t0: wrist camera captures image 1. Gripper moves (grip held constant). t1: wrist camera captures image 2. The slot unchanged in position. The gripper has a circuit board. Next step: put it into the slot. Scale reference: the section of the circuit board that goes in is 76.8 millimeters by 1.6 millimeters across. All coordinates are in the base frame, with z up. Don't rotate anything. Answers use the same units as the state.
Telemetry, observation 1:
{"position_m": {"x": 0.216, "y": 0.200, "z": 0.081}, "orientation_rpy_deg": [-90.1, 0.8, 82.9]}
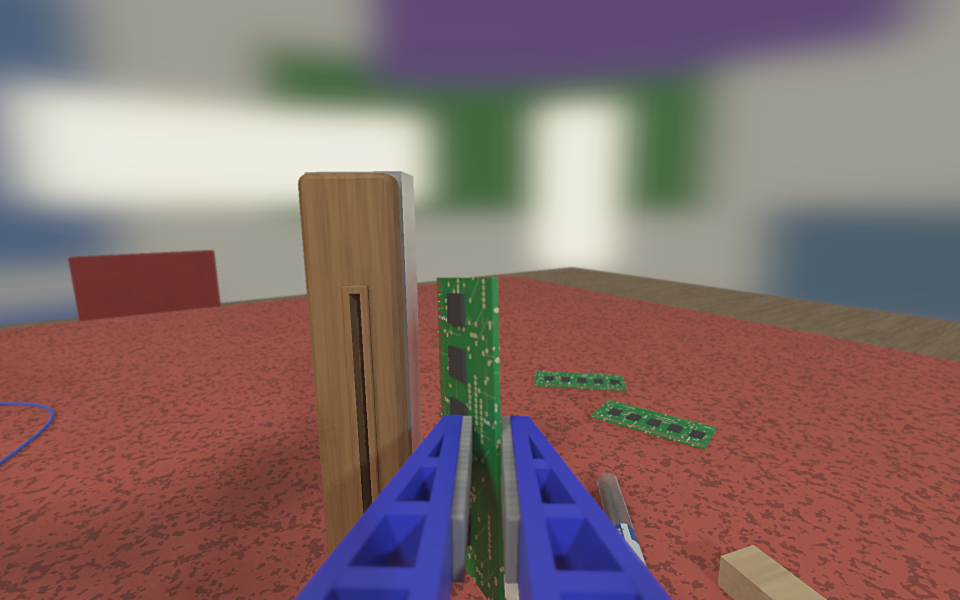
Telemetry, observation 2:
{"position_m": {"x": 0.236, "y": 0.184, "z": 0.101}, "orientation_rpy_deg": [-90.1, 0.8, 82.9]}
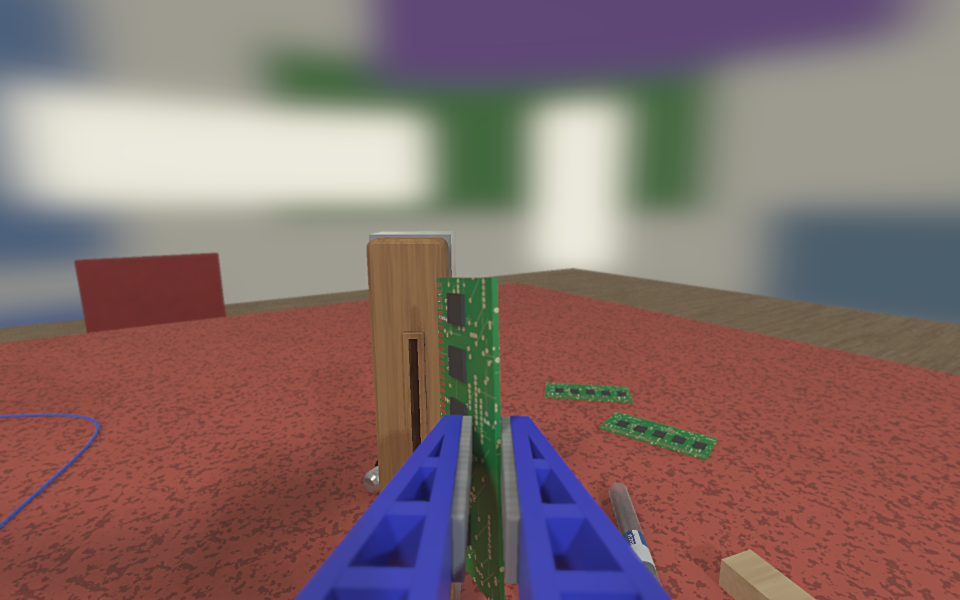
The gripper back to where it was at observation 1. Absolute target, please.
{"x": 0.216, "y": 0.200, "z": 0.081}
